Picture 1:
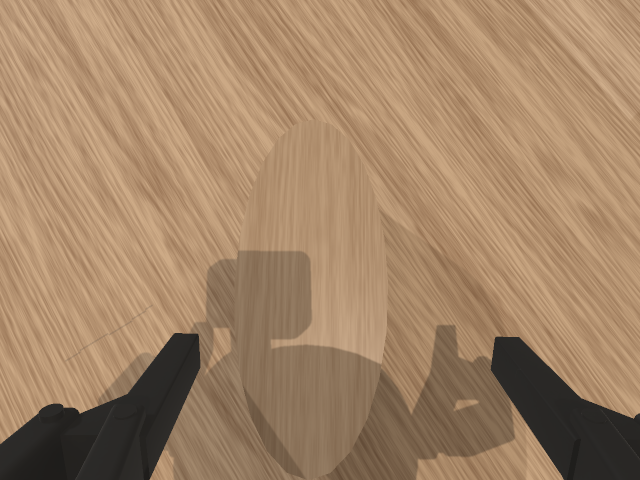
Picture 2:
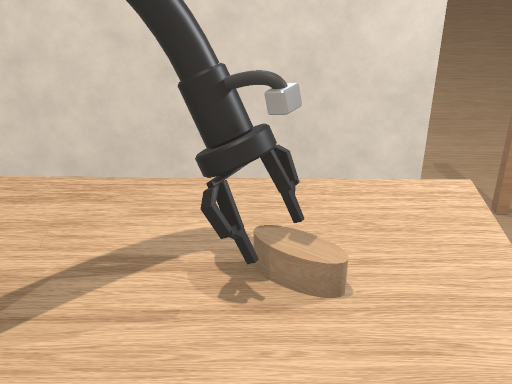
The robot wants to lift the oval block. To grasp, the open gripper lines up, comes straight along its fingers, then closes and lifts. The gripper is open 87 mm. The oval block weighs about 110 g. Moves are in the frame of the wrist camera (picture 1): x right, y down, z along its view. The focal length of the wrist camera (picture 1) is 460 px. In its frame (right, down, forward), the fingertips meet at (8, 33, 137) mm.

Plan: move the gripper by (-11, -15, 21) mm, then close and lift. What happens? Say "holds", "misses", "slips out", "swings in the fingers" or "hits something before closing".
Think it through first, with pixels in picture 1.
Open fingertips: (184, 290) and (438, 294)
Their height above the table: 29 mm
Way in: clear.
The fingers overlap it by 21 mm from their tips.
Width at the pads: 47 mm
Once gripped, the pads press on it head-on.
Weight: about 110 g
Center of mass: (311, 291)
The pads can hold that.
Answer: holds

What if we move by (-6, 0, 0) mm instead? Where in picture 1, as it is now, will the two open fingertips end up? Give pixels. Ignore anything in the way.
(178, 350) and (472, 354)
